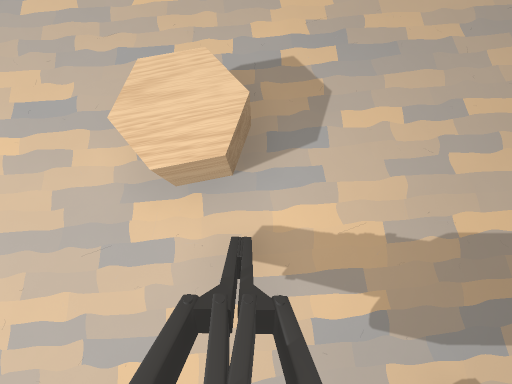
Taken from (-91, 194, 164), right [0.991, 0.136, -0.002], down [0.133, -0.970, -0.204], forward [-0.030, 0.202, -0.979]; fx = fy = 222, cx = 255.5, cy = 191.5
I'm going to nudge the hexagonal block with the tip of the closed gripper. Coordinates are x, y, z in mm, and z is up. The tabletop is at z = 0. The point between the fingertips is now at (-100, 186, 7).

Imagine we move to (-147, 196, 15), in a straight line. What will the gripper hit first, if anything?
Nothing
